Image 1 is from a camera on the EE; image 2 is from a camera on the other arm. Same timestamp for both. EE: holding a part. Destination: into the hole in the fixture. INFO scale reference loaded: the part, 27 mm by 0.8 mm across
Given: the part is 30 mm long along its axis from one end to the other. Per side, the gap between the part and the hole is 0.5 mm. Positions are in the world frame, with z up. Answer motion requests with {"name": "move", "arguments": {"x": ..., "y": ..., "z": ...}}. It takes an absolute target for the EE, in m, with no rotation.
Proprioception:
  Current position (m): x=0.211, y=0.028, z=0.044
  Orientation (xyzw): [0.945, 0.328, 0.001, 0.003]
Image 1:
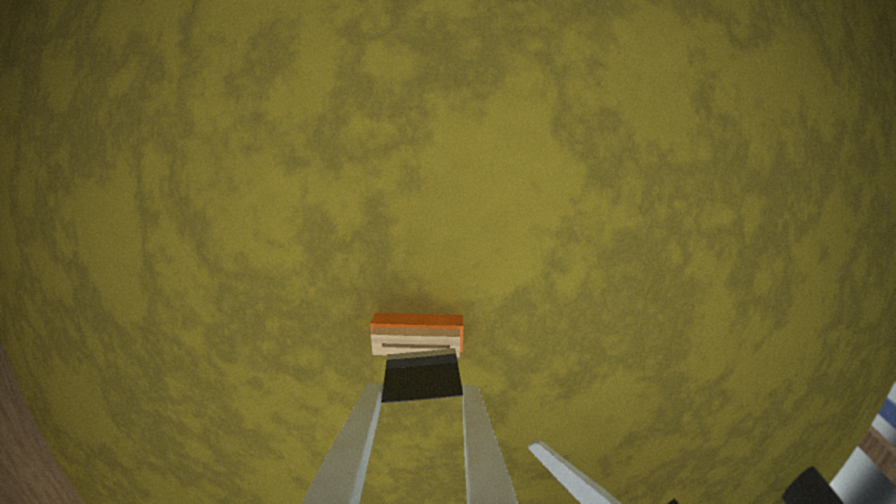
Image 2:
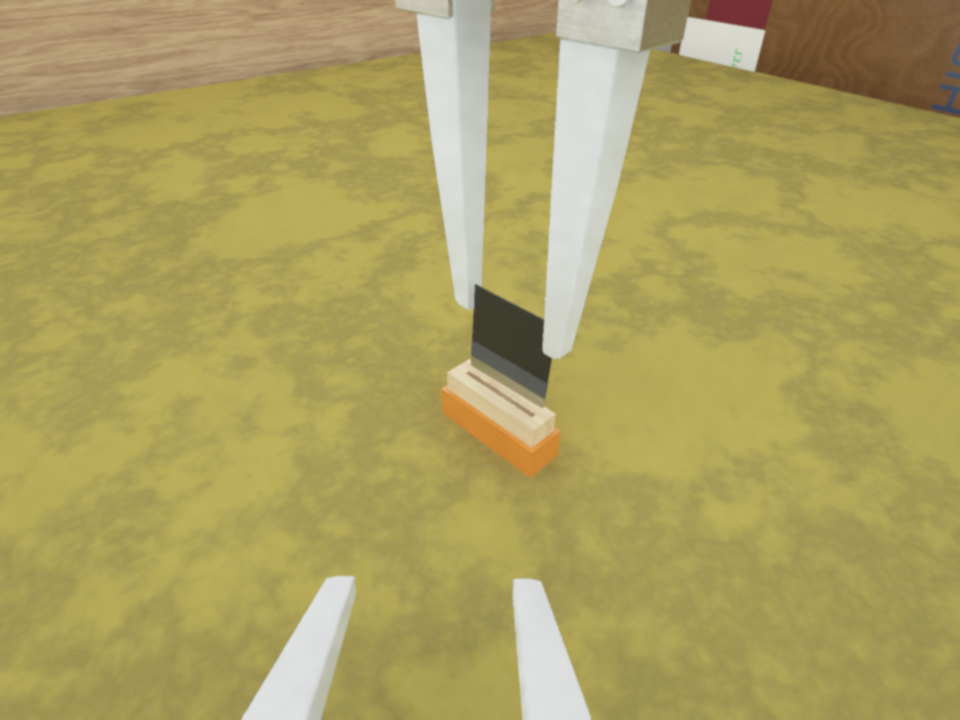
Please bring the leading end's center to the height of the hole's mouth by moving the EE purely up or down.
{"name": "move", "arguments": {"x": 0.211, "y": 0.028, "z": 0.040}}
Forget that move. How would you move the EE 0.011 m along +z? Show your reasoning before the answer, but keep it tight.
Now at x=0.211, y=0.028, z=0.044
Move by x=0.000, y=0.000, z=0.011
x: 0.211 + 0.000 = 0.211
y: 0.028 + 0.000 = 0.028
z: 0.044 + 0.011 = 0.055
Answer: {"name": "move", "arguments": {"x": 0.211, "y": 0.028, "z": 0.055}}
